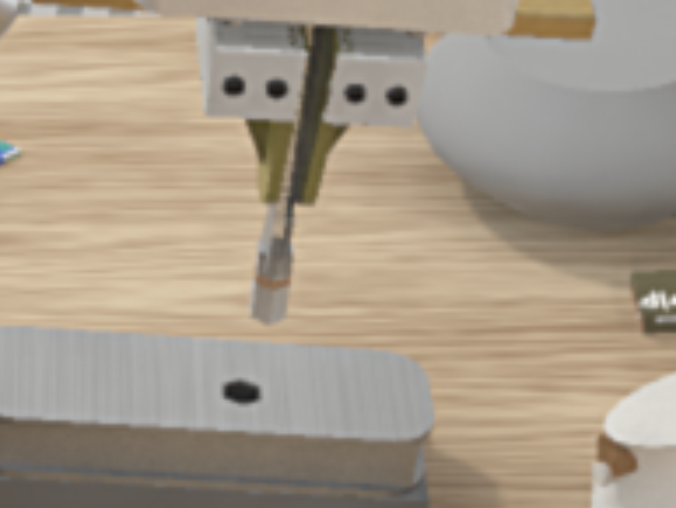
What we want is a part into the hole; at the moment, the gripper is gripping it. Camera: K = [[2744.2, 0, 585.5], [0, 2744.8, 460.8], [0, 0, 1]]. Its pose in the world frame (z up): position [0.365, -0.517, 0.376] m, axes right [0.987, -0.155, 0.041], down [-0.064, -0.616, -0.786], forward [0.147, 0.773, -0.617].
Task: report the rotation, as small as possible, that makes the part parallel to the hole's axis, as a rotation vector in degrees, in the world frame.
[0, 0, 0]
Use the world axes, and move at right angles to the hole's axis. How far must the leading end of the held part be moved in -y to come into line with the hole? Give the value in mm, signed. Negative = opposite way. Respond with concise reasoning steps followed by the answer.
Move right ≈ -2.9 mm, along [0.98, -0.14, -0.14]
Move away from the camera ≈ 5.0 mm, along [0.14, 0.99, -0.02]
y: -2.9 × -0.14 + 5.0 × 0.99 = 5.4 mm
Answer: -5.4
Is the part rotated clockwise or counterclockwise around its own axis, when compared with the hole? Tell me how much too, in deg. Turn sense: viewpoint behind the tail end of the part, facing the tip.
Unclear from this view: probably between 20° clockwise and 16° counterclockwise. A closer look or another angle would help.
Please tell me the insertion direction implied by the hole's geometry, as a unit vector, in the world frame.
[-0.14, 0.00, -0.99]
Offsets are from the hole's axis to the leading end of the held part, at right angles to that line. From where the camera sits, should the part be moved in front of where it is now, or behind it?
behind
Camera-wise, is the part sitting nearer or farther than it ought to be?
nearer
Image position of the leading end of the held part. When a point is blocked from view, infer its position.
(266, 314)
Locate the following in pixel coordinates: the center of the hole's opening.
(242, 392)
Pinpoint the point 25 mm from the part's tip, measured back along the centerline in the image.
(281, 211)
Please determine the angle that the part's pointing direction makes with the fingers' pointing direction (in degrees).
10
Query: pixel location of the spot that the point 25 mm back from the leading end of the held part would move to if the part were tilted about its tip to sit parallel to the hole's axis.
(281, 211)
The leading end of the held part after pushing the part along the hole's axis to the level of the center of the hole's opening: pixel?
(253, 408)
